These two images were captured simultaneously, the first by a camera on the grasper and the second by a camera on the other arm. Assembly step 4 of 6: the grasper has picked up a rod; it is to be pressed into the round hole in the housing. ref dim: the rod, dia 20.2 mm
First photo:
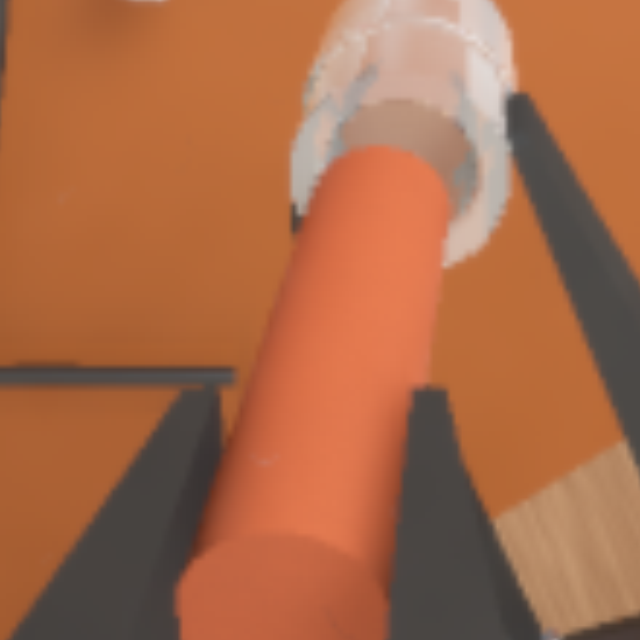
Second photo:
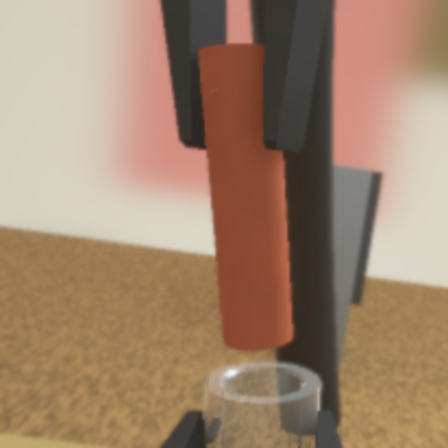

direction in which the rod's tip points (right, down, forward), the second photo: [0.04, 0.97, 0.23]
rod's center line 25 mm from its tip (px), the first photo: (357, 304)
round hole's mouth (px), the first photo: (399, 176)
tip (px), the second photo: (257, 338)

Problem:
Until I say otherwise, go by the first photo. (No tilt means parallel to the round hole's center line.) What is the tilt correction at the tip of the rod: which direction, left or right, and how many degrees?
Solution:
Left, 1.8°

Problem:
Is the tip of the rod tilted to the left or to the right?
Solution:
The tip is tilted to the right.
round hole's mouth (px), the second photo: (263, 380)
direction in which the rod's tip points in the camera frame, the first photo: [0.02, -0.35, 0.94]
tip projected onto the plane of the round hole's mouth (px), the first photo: (386, 175)
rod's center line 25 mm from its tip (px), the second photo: (252, 253)
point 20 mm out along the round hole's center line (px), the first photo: (391, 231)
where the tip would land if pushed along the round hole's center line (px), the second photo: (257, 379)
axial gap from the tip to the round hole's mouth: 12.5 mm

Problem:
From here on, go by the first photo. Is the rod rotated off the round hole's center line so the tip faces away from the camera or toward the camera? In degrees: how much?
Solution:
toward, 5.7°
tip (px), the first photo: (380, 209)
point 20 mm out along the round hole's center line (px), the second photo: (264, 313)
